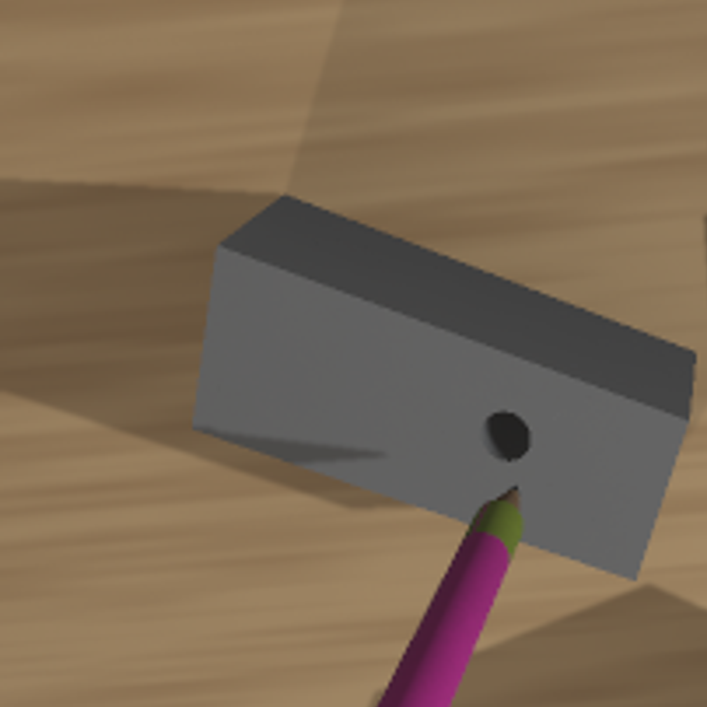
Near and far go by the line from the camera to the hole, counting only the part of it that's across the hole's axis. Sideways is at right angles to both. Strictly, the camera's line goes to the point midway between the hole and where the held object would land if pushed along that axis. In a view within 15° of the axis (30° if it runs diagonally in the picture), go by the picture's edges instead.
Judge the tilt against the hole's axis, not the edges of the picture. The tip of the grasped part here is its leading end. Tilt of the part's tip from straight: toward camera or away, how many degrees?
Away, 2°
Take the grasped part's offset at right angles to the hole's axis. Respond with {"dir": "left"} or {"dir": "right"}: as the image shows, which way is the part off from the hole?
{"dir": "right"}
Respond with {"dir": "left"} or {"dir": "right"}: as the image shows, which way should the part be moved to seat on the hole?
{"dir": "left"}
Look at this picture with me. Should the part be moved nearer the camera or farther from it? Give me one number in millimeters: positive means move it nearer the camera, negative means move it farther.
+1 mm
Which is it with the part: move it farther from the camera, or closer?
Move it closer to the camera, 1 mm.
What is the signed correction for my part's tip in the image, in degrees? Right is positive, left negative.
-2°
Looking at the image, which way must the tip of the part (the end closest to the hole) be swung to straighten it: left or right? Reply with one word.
left
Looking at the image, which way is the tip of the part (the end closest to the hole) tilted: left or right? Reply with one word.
right
